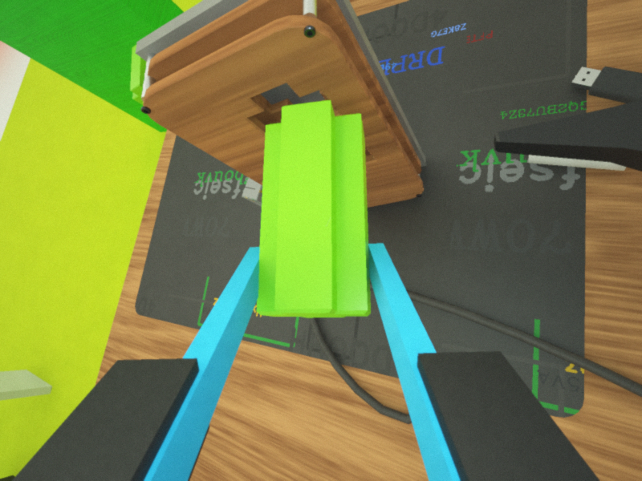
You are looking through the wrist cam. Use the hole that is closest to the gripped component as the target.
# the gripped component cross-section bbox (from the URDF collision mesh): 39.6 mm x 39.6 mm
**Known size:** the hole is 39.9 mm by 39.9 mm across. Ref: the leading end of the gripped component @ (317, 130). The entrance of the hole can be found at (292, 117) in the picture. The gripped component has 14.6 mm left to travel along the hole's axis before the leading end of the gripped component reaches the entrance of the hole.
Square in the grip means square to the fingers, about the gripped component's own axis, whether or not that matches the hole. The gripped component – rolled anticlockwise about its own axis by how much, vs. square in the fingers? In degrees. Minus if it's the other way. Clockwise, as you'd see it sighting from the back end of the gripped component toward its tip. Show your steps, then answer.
Across its tip, its midline runs from (275, 134) to (360, 125)
Square in the fingers, that would run from (274, 130) to (360, 129)
So it's rolled about 10° anticlockwise
Answer: +10
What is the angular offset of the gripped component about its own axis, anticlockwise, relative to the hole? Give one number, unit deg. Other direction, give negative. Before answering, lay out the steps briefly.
Across its tip, its midline runs from (275, 134) to (360, 125)
Matched to the hole, that would run from (281, 141) to (357, 117)
So it's rolled about 17° clockwise
Answer: -17
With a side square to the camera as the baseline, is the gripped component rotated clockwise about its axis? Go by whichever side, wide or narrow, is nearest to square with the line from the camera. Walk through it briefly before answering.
Across its tip, its midline runs from (275, 134) to (360, 125)
Square to the camera, that would run from (273, 129) to (359, 130)
So it's rolled about 12° anticlockwise
Answer: no
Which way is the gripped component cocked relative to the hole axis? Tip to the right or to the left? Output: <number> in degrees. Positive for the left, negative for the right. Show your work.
Tip at (317, 130)
50 mm back along its center line: (316, 241)
If it were straight, that would be at (318, 241)
The difference has a component of 2.1 px to the left
At about 2.54 px/mm, that's 2.1 / 2.54 = 0.8 mm
Its back end leans asin(0.8 / 50) = 1° that way, so its tip points to the right
Answer: -1
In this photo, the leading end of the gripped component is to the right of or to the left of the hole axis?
right
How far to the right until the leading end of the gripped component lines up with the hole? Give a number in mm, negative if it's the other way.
-10.9
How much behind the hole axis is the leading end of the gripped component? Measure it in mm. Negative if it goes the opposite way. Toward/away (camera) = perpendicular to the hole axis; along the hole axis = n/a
-12.0
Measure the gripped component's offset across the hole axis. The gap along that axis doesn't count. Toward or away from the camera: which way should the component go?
Away from the camera
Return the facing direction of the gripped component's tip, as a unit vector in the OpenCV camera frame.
[0.00, -0.97, 0.26]
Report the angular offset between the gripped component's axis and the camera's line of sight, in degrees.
57
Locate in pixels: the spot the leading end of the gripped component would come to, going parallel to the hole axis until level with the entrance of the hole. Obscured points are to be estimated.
(316, 101)
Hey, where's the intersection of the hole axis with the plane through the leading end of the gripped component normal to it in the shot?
(292, 144)
